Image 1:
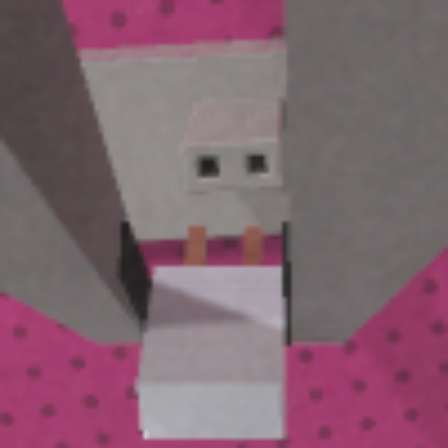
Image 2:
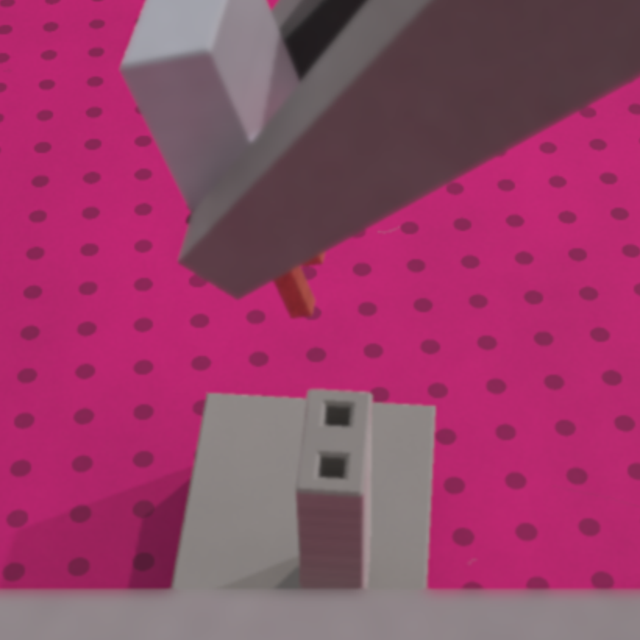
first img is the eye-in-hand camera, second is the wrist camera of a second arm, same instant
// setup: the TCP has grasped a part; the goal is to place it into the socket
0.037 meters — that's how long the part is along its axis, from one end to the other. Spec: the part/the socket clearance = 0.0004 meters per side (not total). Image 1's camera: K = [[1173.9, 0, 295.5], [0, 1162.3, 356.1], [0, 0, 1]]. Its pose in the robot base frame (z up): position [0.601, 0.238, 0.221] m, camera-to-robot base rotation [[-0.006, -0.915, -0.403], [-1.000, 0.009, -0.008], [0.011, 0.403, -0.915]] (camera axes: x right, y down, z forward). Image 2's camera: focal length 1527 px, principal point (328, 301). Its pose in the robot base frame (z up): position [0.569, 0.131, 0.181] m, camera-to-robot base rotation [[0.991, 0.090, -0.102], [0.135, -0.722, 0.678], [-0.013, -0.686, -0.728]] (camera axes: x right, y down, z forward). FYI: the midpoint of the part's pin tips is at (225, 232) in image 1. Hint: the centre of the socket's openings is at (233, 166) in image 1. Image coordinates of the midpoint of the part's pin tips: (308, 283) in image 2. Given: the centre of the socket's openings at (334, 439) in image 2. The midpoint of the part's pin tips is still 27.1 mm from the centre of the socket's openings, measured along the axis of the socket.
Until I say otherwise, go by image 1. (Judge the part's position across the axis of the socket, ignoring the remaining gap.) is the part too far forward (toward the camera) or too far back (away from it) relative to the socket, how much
too far back, 2.6 mm
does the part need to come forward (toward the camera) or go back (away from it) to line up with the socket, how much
forward, 2.6 mm
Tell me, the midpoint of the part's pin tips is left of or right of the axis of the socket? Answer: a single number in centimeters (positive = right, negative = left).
0.04
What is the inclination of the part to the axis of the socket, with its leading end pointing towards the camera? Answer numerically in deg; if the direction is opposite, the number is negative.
17
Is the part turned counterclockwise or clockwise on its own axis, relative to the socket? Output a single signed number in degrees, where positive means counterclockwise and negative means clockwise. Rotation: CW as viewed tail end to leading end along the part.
-3
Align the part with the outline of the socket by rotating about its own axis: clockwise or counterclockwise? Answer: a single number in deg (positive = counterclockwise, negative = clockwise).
3
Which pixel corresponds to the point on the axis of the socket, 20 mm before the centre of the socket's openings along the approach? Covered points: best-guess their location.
(228, 201)
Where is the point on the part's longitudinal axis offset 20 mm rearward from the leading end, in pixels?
(219, 320)
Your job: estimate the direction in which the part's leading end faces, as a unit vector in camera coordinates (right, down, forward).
[0.00, -0.66, 0.75]
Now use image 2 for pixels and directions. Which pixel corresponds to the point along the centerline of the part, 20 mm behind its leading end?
(246, 144)
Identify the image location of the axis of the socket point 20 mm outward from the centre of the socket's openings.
(332, 329)
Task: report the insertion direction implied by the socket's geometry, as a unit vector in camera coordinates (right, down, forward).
[0.01, 0.69, 0.73]
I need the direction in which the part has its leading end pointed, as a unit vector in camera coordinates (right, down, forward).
[0.31, 0.69, 0.66]
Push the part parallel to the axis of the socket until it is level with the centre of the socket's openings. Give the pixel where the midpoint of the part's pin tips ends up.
(313, 436)
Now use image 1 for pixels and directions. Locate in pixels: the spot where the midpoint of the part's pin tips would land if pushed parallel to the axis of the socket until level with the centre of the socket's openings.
(233, 182)
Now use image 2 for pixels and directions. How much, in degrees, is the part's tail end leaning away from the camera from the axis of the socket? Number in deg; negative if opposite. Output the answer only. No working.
4
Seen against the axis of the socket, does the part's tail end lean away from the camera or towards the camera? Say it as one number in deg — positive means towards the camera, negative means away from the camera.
-4
